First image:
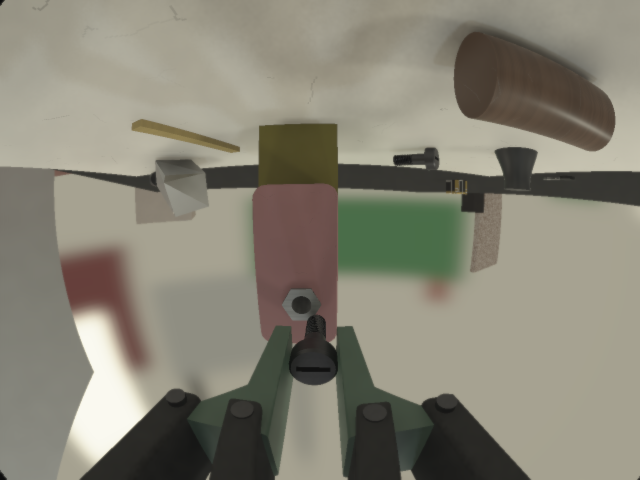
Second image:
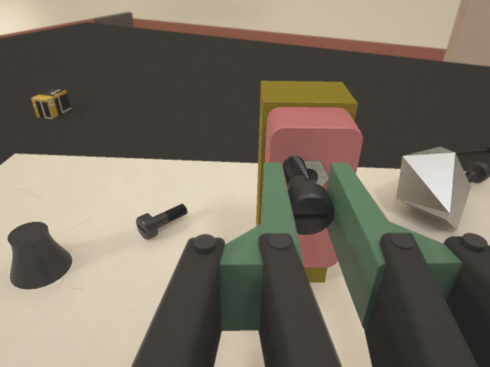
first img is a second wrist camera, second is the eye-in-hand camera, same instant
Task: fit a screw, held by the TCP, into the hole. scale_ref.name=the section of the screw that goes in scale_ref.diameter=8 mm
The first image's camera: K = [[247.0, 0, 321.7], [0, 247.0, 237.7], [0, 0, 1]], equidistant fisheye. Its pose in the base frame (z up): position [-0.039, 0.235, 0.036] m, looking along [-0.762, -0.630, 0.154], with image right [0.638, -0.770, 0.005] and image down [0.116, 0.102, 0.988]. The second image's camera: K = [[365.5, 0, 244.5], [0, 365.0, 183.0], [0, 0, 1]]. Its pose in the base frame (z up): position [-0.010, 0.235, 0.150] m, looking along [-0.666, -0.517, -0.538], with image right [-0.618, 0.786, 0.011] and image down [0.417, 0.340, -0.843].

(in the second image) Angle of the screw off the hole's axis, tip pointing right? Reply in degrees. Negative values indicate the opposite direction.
-2
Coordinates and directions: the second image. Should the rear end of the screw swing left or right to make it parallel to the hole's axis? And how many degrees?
Left, 2°
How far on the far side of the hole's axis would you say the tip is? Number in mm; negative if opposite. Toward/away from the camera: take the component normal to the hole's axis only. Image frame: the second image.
-8
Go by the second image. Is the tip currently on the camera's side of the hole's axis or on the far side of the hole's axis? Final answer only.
Camera's side
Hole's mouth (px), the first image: (301, 305)
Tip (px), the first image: (316, 322)
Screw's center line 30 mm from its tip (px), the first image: (313, 367)
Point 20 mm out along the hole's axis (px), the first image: (298, 329)
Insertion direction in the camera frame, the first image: [-0.03, -0.15, 0.99]
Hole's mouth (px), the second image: (307, 178)
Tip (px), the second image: (293, 164)
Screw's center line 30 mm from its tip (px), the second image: (308, 215)
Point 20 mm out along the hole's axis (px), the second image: (315, 209)
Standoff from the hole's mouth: 2 mm
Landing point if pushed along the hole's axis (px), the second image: (292, 161)
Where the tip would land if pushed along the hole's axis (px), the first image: (316, 320)
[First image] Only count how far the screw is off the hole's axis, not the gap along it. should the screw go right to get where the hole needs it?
no
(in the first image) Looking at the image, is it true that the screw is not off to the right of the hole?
No
